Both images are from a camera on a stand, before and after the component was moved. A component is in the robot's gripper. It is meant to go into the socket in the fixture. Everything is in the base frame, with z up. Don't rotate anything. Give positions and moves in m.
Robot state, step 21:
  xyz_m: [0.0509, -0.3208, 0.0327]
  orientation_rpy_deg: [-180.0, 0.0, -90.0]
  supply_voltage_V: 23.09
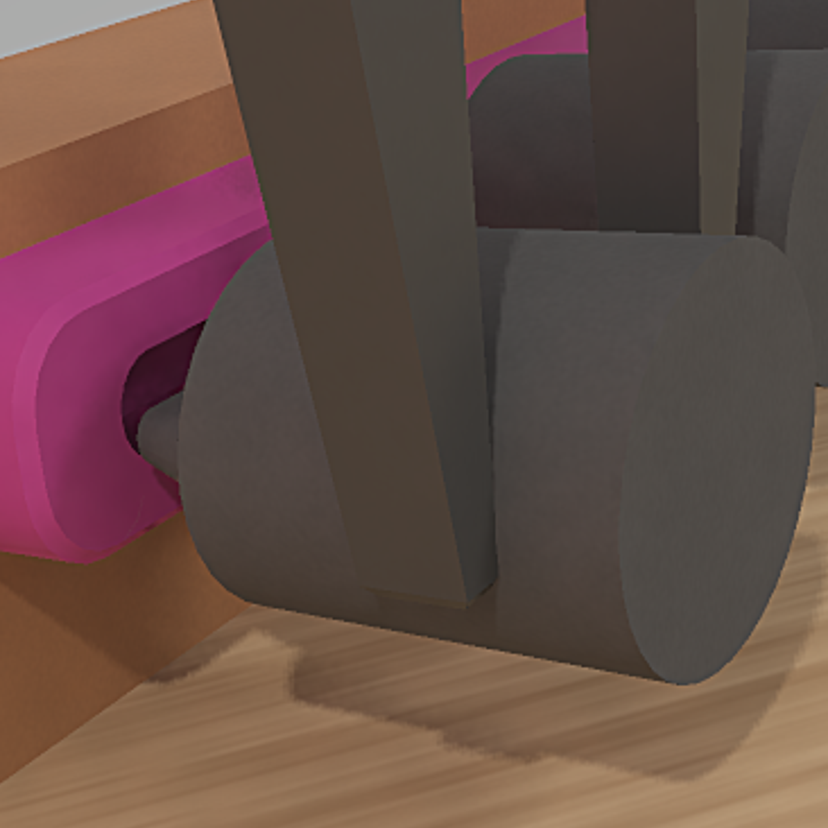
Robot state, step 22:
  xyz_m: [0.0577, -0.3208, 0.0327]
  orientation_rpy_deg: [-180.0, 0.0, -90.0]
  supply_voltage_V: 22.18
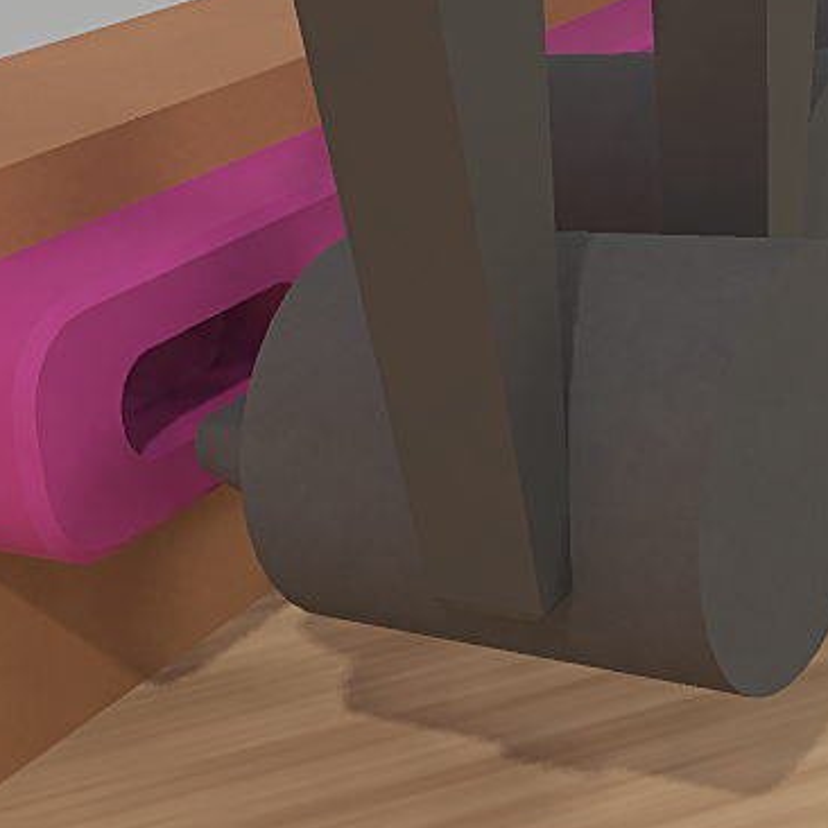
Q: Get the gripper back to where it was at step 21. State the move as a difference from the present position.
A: [-0.0068, 0.0000, 0.0000]
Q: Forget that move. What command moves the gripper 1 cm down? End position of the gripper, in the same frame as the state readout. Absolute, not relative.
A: [0.0577, -0.3208, 0.0227]
